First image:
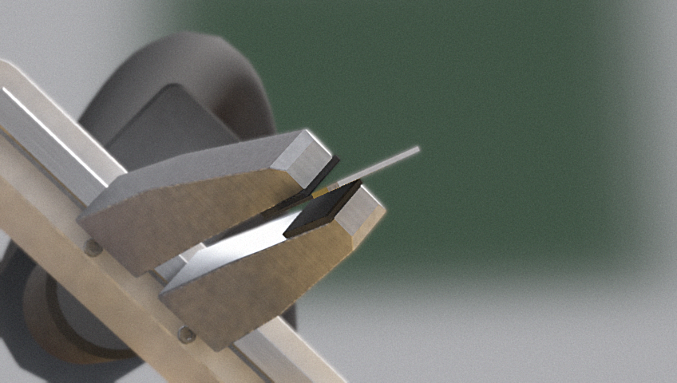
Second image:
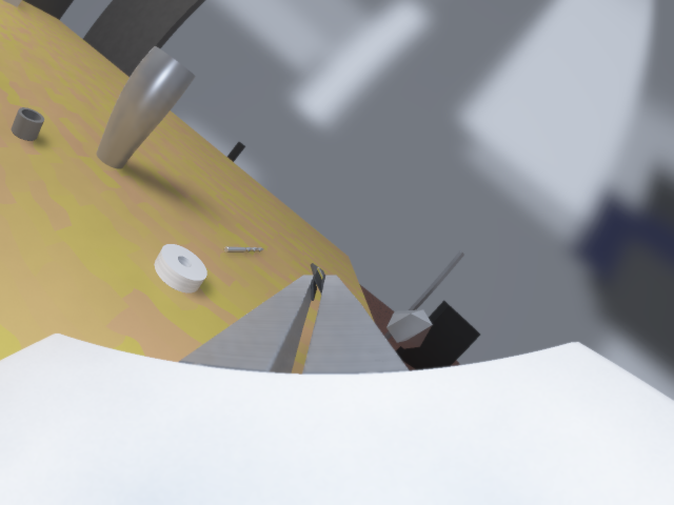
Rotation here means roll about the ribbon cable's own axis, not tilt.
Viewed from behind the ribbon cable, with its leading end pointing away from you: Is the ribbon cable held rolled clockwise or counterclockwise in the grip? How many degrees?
counterclockwise, 23 deg
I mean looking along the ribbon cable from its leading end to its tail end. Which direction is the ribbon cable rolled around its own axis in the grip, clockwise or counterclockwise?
clockwise
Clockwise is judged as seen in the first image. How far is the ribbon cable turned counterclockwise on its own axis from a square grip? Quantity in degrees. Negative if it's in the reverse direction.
-23
